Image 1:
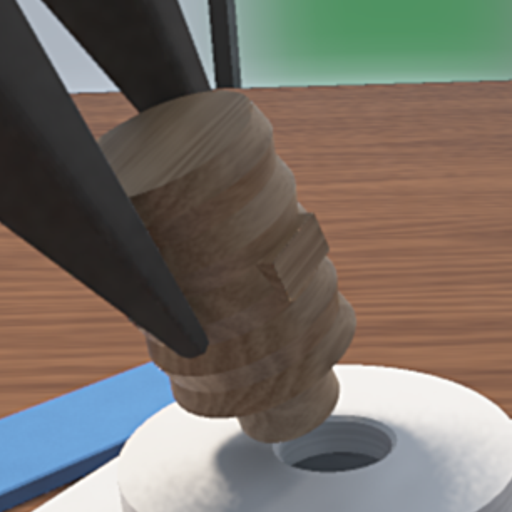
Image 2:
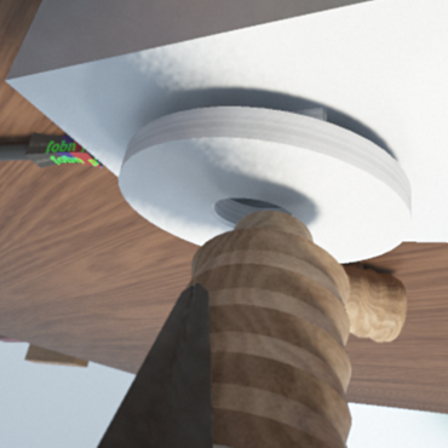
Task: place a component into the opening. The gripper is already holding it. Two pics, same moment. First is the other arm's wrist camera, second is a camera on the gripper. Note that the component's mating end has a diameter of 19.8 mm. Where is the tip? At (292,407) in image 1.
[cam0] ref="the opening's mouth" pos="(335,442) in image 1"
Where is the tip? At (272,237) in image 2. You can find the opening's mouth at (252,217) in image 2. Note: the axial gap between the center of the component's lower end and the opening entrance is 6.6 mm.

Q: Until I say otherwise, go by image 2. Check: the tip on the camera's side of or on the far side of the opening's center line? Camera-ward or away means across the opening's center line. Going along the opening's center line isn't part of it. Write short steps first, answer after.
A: Image 2: tip at (272,237), opening at (252,217)
Image 1: tip at (292,407), opening at (335,442)
Let g be the gap along the axis, d the offset away from image 2's camera, and s the offset to the right in image 2
s ≈ 5.7 mm
In image 2 it looks 4.1 mm out along the axis: 0.92 g + 0.38 d - 0.01 s = 4.1
In image 1 it looks -7.5 mm across the axis (right is positive): 0.84 d - 0.54 s = -7.5
Solving: g = 6.7 mm, d = -5.3 mm
=> Camera's side

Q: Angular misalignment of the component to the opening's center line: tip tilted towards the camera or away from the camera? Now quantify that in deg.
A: 22° away
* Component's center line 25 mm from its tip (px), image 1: (237,301)
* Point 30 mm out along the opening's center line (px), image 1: (326,289)
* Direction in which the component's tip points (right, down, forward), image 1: [0.32, 0.77, 0.55]
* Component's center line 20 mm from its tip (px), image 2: (264,305)
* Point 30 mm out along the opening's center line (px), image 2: (233,333)
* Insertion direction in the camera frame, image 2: [0.22, -0.86, 0.46]
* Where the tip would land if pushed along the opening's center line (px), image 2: (276,213)
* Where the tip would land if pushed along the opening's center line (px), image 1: (294,439)

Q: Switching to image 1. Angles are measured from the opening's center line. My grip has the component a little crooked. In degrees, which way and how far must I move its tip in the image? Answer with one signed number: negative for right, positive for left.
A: 19°

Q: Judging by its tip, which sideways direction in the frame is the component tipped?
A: Right

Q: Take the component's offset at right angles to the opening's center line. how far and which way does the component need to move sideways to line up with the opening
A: 7.4 mm right

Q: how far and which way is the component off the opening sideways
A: 7.4 mm left

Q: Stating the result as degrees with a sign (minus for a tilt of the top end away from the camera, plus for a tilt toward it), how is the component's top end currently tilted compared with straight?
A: +12°

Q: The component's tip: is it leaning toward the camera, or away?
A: away
